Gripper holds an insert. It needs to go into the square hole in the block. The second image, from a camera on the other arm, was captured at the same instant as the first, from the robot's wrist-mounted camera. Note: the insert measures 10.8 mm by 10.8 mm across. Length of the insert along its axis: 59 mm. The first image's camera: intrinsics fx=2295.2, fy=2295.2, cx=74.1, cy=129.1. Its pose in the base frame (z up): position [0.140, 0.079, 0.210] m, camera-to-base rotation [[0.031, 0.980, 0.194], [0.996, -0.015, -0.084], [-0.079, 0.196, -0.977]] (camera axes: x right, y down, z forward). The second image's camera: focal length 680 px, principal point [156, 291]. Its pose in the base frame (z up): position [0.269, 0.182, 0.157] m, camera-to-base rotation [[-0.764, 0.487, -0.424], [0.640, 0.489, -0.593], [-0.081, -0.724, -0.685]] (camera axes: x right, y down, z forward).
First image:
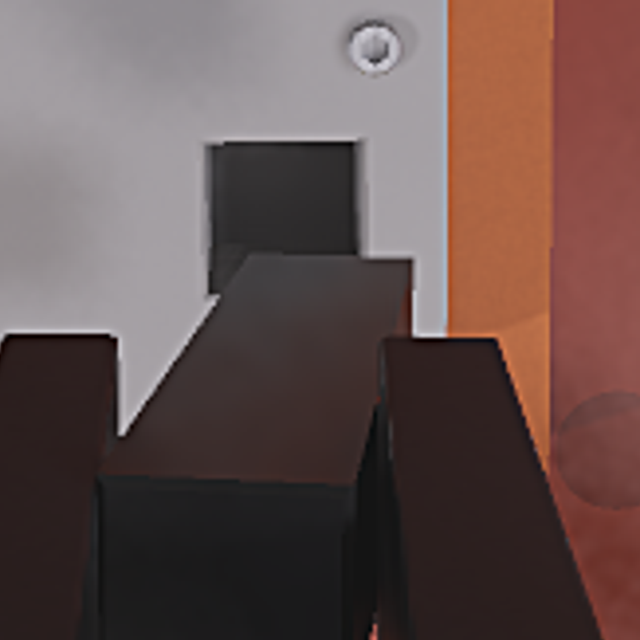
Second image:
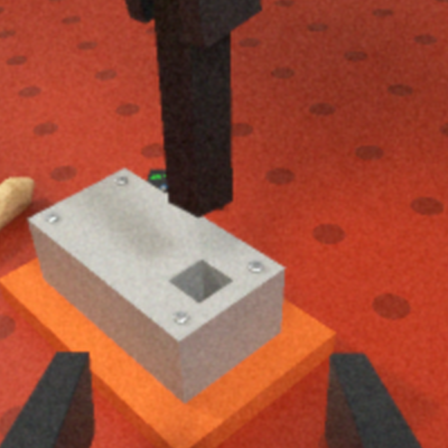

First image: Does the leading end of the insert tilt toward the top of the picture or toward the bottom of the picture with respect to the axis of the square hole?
Down
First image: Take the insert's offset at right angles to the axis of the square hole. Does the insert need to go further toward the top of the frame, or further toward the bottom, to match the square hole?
Further toward the top
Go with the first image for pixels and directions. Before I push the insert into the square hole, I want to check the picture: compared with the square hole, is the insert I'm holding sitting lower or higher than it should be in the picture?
lower
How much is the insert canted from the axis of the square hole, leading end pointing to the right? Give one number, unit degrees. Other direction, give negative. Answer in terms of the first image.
6
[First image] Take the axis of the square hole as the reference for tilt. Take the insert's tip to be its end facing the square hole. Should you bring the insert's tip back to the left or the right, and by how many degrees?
The left, 6°
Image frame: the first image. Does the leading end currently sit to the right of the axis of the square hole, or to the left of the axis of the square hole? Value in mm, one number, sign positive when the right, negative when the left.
3
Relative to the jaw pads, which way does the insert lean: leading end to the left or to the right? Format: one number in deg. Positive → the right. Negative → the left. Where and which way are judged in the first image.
6
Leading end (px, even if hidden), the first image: [331, 334]
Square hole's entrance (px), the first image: [284, 219]
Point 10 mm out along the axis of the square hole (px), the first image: [285, 251]
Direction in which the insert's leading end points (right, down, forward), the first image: [0.19, -0.11, 0.98]
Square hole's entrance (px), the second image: [200, 279]
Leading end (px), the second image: [200, 203]
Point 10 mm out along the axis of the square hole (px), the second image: [199, 250]
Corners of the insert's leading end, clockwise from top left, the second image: [170, 204], [202, 189], [230, 203], [198, 218]
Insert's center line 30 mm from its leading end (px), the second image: [194, 77]
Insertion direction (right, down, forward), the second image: [0.08, 0.72, 0.68]
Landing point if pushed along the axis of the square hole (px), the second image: [204, 287]
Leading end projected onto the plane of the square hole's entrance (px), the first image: [320, 236]
